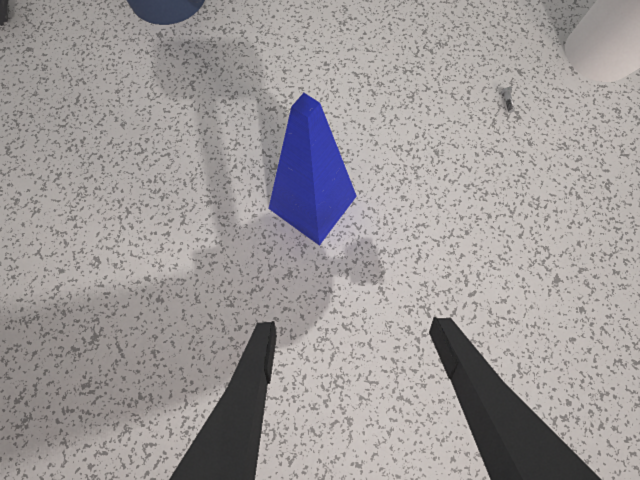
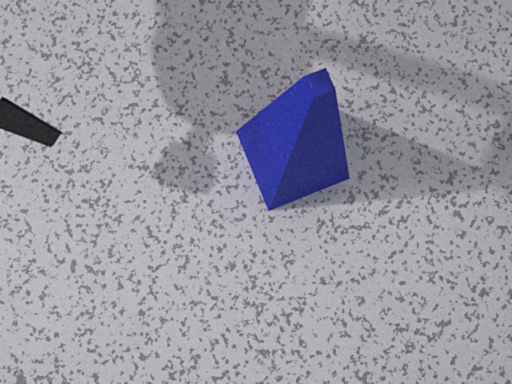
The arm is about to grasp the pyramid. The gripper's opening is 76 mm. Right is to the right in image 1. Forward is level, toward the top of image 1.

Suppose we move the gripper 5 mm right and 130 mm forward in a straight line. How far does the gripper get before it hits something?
About 82 mm
